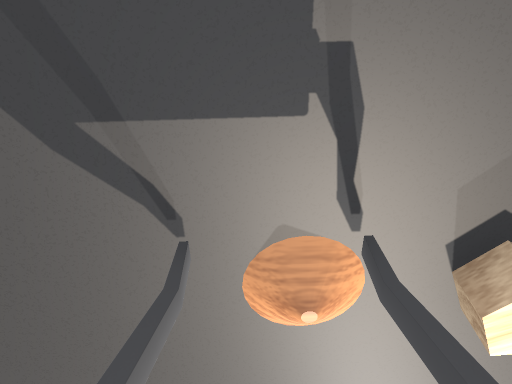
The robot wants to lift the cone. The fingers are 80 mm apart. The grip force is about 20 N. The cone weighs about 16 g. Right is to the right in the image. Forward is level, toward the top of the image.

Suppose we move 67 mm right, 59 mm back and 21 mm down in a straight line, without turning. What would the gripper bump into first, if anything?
The cone
